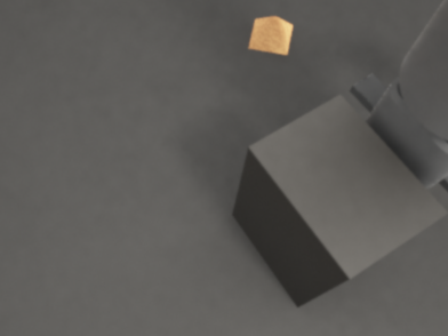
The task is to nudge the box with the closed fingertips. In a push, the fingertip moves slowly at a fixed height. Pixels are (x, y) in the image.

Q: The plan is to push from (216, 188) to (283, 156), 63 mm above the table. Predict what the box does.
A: It slides, and turns clockwise by about 30° (seen from above).
